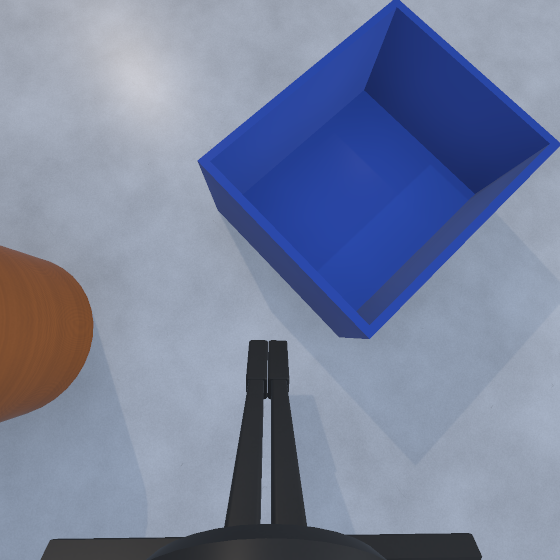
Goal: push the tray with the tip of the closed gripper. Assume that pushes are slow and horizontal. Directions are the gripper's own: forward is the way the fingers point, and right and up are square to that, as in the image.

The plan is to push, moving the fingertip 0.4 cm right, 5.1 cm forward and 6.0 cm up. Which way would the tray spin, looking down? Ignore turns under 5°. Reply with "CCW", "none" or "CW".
CW

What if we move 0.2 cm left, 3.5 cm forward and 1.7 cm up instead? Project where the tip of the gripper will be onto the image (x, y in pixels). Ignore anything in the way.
[265, 284]

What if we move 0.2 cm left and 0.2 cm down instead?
[264, 352]

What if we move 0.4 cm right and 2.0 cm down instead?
[274, 378]

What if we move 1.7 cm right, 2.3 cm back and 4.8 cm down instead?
[298, 448]

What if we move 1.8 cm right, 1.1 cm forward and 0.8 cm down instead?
[299, 347]
